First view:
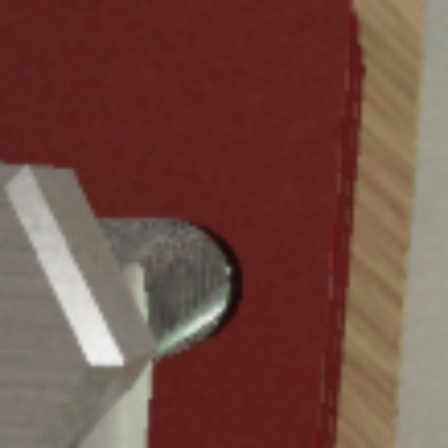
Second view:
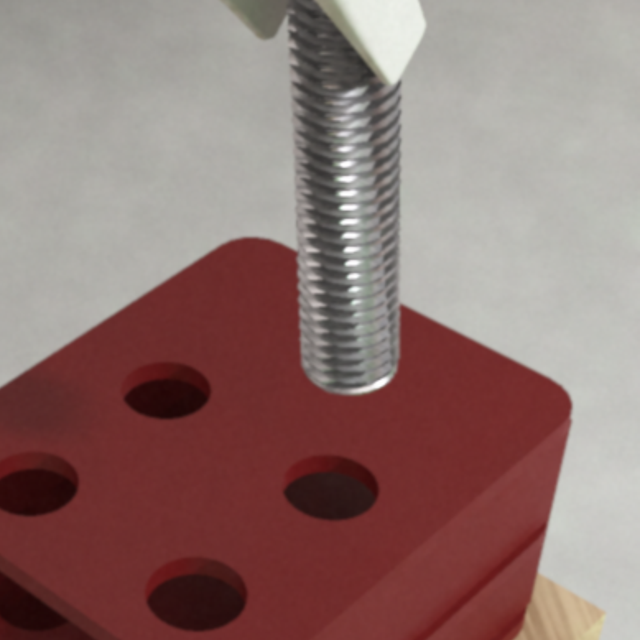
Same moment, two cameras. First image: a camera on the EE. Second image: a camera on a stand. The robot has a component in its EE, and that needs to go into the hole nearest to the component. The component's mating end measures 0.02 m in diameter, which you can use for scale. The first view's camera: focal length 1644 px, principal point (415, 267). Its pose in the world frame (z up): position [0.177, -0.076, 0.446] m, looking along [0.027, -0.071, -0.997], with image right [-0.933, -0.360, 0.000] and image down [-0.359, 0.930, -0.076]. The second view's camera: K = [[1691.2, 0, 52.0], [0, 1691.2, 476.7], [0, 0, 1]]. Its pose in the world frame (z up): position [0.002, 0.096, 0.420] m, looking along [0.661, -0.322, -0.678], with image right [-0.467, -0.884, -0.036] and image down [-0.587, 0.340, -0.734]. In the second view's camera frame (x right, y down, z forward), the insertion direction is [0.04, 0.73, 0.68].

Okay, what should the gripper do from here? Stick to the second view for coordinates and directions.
Tilt the component's back end 5° right and 4° away from the camera, pivoting on its tip. Shift the component 1.5 mm left and 3.9 mm away from the camera. Then slide it straight in.
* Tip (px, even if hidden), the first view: (167, 284)
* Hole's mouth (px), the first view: (181, 283)
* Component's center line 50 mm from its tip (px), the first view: (88, 303)
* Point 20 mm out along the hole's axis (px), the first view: (164, 275)
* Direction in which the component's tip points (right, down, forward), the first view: [0.04, -0.04, 1.00]
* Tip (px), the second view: (350, 364)
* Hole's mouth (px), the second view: (330, 487)
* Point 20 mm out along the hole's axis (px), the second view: (337, 419)
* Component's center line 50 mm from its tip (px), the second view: (346, 166)
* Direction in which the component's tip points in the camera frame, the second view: [0.14, 0.69, 0.71]
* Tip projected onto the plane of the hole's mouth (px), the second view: (335, 499)
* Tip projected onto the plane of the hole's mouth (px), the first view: (200, 298)

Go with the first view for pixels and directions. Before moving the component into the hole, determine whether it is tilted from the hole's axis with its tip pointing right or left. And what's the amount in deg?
Right, 2°

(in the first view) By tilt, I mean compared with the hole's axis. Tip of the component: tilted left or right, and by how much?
Right by 2°

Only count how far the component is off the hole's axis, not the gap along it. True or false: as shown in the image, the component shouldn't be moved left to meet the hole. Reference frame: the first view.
False

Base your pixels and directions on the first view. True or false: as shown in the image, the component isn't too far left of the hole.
True
